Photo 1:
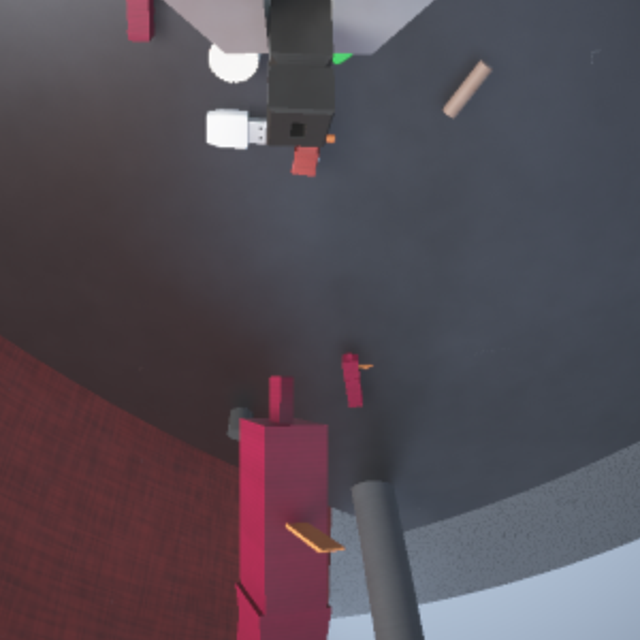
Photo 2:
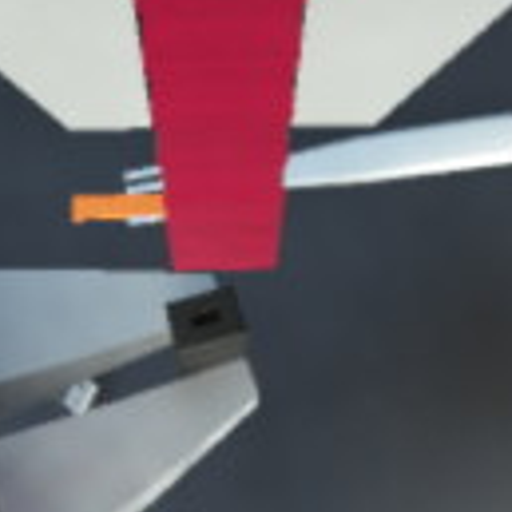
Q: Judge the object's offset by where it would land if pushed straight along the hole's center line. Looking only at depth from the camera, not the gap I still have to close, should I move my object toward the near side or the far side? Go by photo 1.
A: Toward the near side.

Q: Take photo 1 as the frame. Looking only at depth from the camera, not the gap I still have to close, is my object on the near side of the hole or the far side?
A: It's on the far side.

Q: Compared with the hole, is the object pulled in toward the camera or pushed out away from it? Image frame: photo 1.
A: Pushed out

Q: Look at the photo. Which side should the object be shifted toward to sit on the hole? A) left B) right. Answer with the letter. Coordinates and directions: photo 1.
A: B

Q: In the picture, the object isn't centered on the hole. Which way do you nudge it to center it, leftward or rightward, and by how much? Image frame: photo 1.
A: Rightward, 1.8 mm
